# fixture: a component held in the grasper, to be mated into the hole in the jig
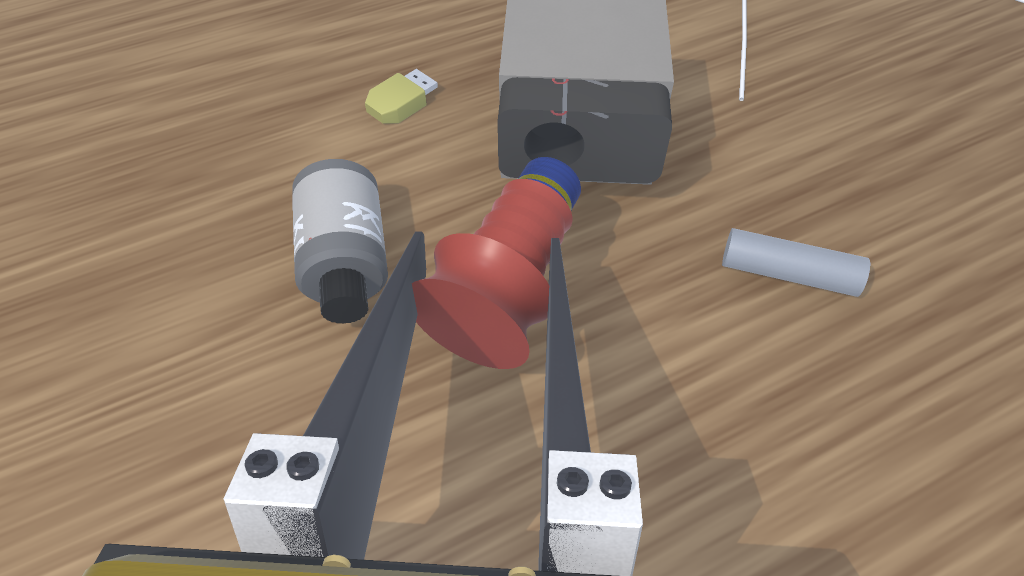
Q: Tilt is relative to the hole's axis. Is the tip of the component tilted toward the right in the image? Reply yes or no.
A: yes

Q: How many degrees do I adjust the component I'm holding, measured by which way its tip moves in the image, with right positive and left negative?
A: -21.7°

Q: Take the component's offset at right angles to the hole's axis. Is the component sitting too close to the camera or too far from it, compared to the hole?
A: Too far

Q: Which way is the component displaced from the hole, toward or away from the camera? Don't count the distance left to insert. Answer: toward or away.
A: away

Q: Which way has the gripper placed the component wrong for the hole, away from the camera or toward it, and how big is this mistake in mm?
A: Away from the camera, 2.5 mm.
